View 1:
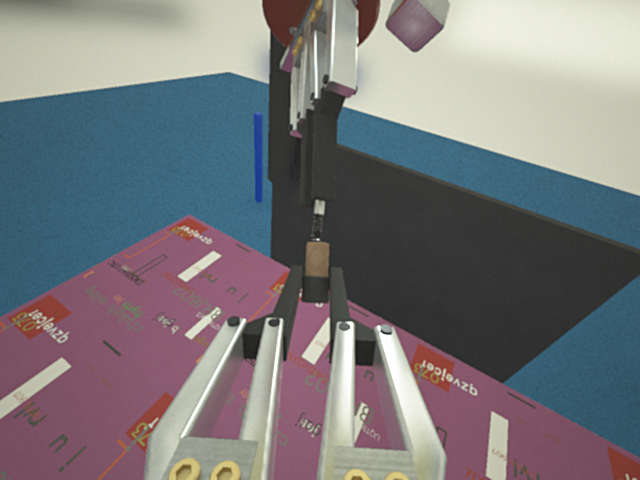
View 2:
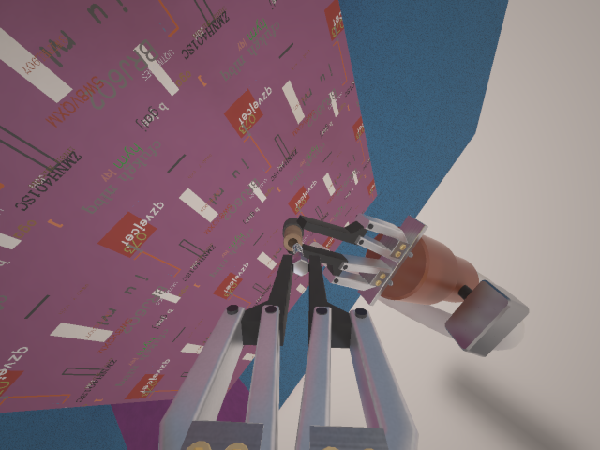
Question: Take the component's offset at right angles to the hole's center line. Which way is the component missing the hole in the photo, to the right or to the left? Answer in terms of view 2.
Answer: It's missing it to the right.

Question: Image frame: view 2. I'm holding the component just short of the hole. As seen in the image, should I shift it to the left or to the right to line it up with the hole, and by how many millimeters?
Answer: To the left, 3 mm

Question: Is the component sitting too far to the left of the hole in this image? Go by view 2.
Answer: No

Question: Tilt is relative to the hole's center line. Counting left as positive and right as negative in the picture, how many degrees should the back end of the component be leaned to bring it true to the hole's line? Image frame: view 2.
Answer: 4.0°

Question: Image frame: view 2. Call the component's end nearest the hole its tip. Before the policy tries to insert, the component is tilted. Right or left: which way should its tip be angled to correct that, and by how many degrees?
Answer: Right, 4.0 degrees

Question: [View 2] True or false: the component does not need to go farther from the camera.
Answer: True

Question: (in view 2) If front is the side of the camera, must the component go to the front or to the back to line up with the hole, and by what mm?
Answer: To the front, 3 mm.

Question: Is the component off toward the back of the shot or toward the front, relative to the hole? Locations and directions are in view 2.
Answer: Toward the back
